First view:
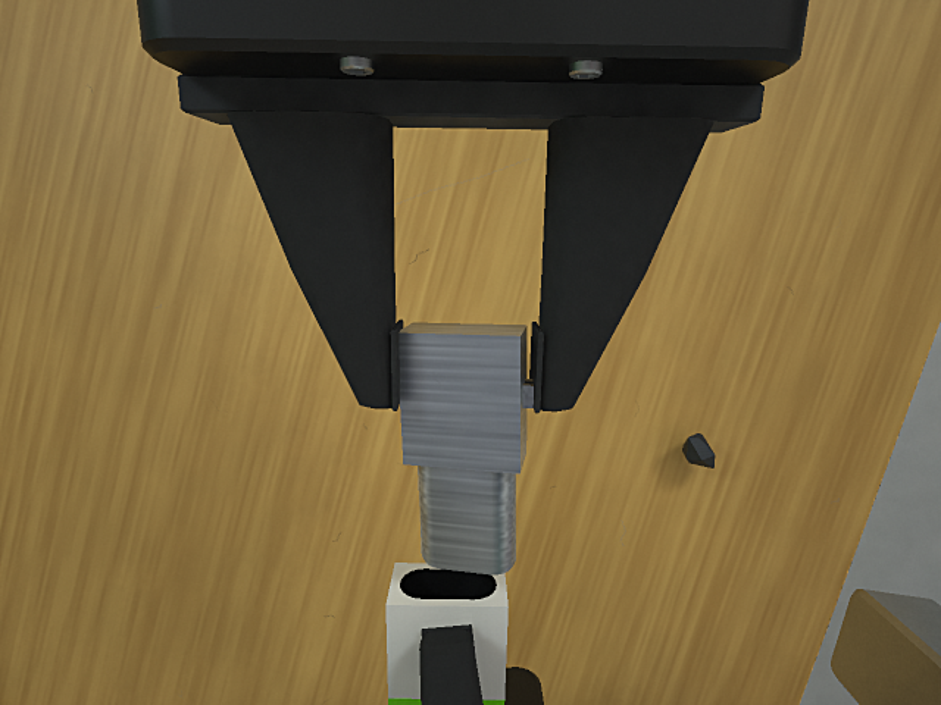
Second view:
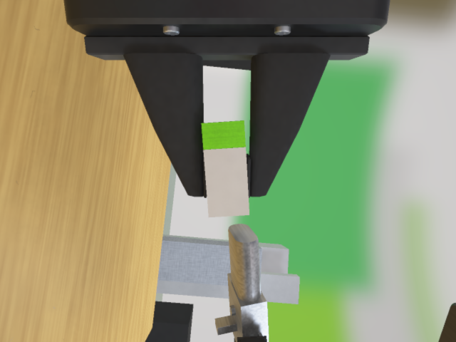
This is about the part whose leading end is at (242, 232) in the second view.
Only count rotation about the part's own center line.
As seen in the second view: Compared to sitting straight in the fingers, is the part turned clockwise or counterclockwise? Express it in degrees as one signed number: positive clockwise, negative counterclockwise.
-12.4

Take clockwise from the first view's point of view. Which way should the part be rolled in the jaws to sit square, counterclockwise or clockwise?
counterclockwise

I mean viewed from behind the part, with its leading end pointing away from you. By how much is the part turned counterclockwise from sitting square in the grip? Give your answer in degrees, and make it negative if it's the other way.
-12.4

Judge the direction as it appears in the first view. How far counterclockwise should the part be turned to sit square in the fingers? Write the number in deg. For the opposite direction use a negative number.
12.4
